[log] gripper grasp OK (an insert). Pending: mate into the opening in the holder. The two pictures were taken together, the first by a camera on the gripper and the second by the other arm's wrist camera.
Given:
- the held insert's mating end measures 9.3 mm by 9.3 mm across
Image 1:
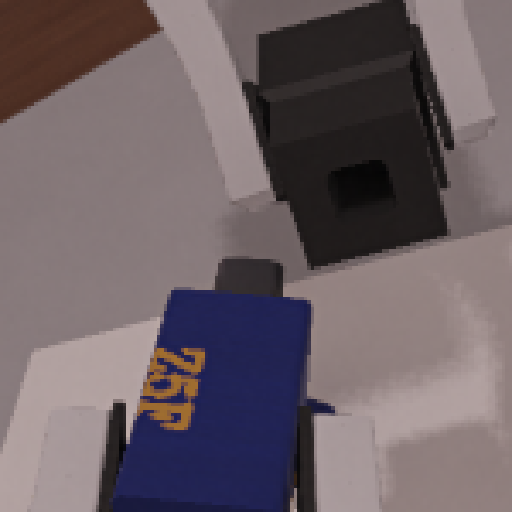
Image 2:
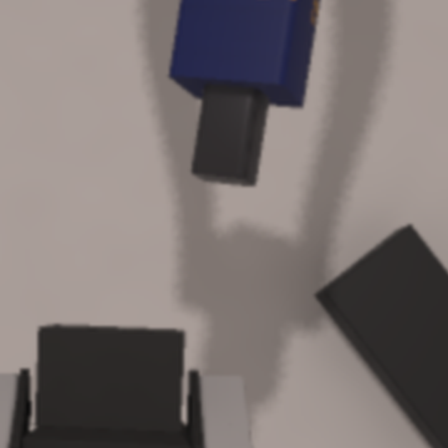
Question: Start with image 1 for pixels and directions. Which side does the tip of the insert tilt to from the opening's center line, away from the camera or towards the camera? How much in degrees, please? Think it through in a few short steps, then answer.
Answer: Tip at (251, 284)
30 mm back along its center line: (223, 419)
If it were straight, that would be at (249, 414)
The difference has a component of 5.2 px away from the camera
At about 6.41 px/mm, that's 5.2 / 6.41 = 0.8 mm
Its tail end leans asin(0.8 / 30) = 2° that way, so its tip points towards the camera
Answer: towards, 2°

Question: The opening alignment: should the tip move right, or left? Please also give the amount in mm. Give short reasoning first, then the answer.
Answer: Tip at (251, 284), opening at (361, 191)
Gap along the axis ≈ 24.5 mm
Pushed straight in, it lands at (252, 199)
Its miss has a component of 109.1 px left
Scale that way ≈ 6.49 px/mm
Offset = 109.1 / 6.49 = 16.8 mm
Answer: right, 16.8 mm

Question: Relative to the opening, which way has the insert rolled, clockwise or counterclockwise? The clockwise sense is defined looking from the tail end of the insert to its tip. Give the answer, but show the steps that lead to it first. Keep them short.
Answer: Across its tip, its midline runs from (220, 282) to (282, 287)
Matched to the opening, that would run from (221, 290) to (281, 279)
So it's rolled about 18° clockwise
Answer: clockwise

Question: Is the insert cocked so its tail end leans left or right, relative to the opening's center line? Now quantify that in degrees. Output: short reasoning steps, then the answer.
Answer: Tip at (251, 284)
30 mm back along its center line: (223, 419)
If it were straight, that would be at (249, 414)
The difference has a component of 26.4 px left
At about 8.04 px/mm, that's 26.4 / 8.04 = 3.3 mm
Its tail end leans asin(3.3 / 30) = 6° that way, so its tip points right
Answer: left, 6°

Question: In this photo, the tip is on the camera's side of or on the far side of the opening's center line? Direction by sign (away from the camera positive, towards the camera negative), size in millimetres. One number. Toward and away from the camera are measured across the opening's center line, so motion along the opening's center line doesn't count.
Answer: 0.4
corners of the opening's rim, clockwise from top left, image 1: (322, 173), (384, 157), (399, 210), (339, 225)
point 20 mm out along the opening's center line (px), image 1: (369, 259)
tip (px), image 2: (223, 180)
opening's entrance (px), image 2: (115, 328)
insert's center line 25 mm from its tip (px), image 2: (247, 25)
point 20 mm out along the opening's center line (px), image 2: (120, 206)
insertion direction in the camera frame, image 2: [-0.04, 1.00, 0.02]
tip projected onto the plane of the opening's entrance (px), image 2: (216, 333)
